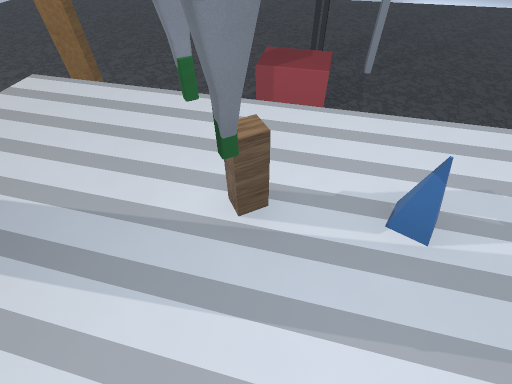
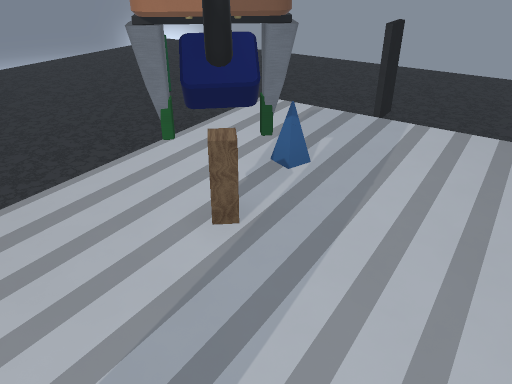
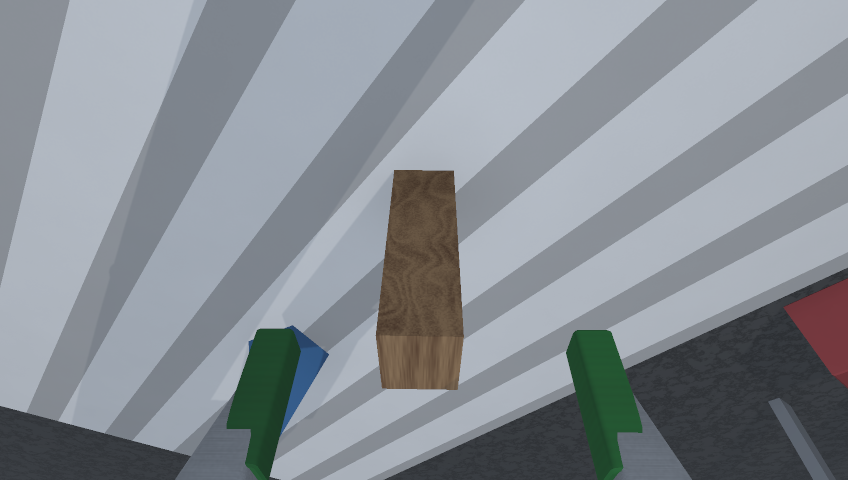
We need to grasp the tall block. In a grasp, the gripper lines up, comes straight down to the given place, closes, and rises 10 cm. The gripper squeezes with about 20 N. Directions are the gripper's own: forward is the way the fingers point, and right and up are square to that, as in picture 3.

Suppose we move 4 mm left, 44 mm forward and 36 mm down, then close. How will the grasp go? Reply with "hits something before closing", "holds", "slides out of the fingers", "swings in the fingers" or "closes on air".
holds

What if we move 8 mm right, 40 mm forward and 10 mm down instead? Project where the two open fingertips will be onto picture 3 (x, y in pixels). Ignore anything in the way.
[352, 261] and [560, 261]

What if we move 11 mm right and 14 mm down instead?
[345, 368] and [596, 370]
